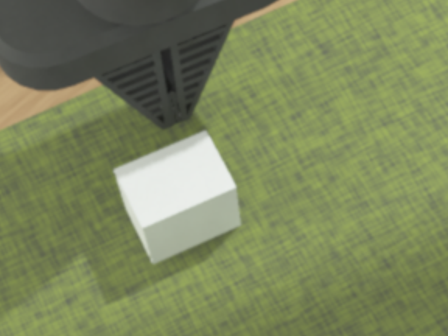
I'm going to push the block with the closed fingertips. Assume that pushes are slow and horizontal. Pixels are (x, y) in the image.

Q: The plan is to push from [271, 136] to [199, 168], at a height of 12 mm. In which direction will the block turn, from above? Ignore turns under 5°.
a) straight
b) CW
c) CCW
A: c

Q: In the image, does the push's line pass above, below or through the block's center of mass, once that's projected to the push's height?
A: Above it

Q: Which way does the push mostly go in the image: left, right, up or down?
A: left
